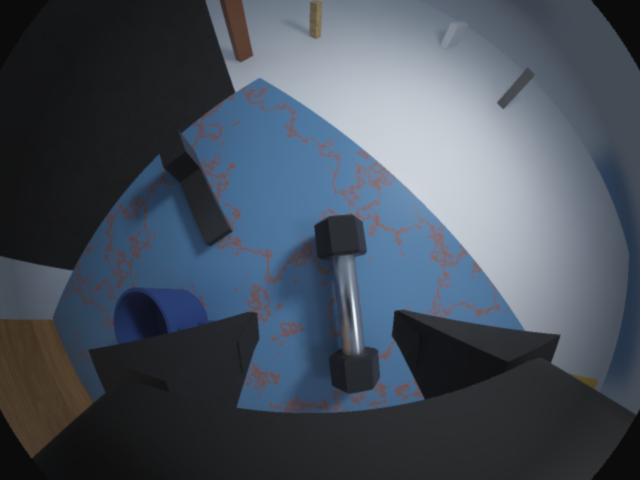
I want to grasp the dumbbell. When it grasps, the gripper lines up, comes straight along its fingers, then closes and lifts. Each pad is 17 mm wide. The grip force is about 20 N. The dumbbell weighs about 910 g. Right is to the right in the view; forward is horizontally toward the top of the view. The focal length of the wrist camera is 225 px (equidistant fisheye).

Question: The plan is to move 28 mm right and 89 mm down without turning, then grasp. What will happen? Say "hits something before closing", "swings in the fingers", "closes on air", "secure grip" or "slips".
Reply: slips

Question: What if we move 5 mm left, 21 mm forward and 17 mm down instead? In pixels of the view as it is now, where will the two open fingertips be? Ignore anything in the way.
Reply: (256, 289) and (376, 289)

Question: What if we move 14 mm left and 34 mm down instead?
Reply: (251, 317) and (358, 317)

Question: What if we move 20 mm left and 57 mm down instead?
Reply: (250, 313) and (345, 314)

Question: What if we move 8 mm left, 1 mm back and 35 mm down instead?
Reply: (259, 318) and (366, 318)
